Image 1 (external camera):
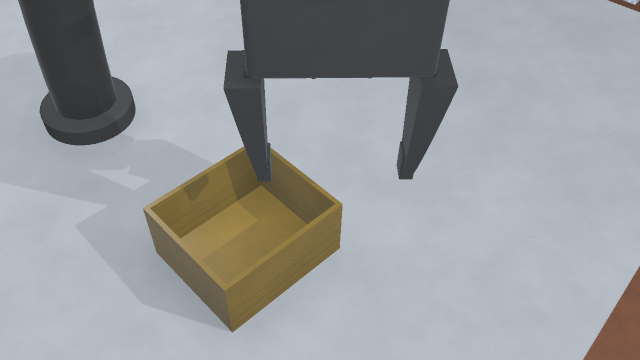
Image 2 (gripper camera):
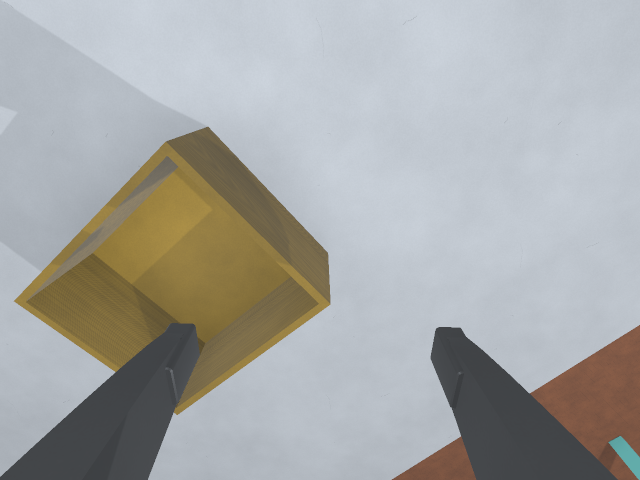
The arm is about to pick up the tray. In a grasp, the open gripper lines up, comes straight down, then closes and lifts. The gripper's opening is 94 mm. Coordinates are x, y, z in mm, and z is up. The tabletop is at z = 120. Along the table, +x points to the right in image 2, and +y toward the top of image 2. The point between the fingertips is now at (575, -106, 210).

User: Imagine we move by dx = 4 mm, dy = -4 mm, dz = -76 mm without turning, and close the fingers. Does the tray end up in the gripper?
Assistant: Yes.

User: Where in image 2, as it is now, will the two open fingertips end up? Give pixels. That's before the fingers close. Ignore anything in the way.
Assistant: (245, 262) and (400, 265)

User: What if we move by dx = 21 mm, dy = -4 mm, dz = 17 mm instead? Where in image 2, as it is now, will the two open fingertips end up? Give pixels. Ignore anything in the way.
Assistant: (244, 380) and (503, 384)

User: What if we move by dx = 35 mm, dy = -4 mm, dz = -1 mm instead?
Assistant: (285, 346) and (515, 350)
